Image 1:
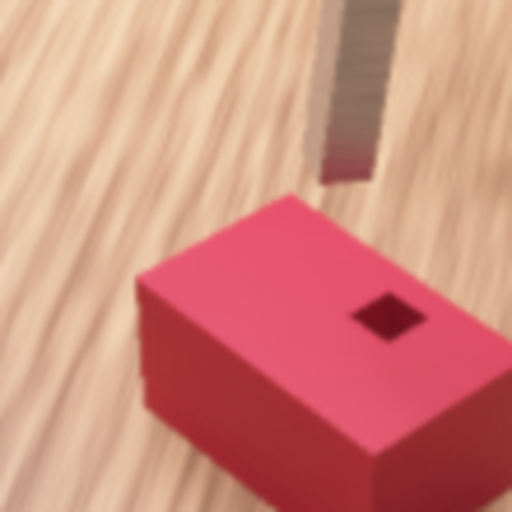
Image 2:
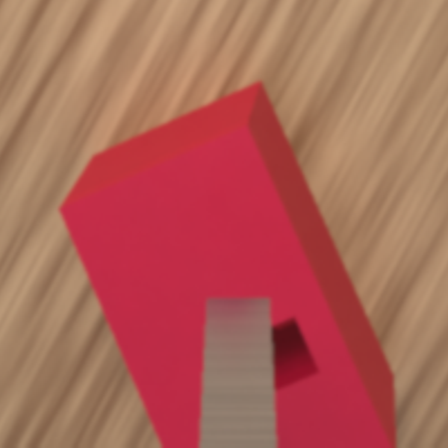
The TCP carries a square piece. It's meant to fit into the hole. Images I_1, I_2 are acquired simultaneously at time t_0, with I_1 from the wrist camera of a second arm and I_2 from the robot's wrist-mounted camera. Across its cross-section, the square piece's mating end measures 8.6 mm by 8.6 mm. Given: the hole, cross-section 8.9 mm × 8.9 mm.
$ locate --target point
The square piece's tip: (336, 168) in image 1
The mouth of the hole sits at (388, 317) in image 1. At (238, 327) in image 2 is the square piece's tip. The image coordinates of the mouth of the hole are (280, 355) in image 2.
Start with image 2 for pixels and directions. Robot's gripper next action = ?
Tilt the square piece's tail end 6° left, pivoting on its tip. Turn it 25° counterclockwise, as seen from its tail end. Move the square piece 7 mm right and 11 mm away from the camera. Then push it straight in.
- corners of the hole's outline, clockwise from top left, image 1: (346, 315), (389, 290), (430, 318), (387, 344)
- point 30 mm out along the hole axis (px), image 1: (394, 155)
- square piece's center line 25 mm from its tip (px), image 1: (357, 26)
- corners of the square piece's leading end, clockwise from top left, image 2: (211, 300), (265, 300), (265, 354), (211, 354)
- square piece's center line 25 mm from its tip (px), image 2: (238, 426)
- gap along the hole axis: 20 mm
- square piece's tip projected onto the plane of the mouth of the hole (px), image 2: (250, 271)
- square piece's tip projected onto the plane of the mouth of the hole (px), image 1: (335, 273)
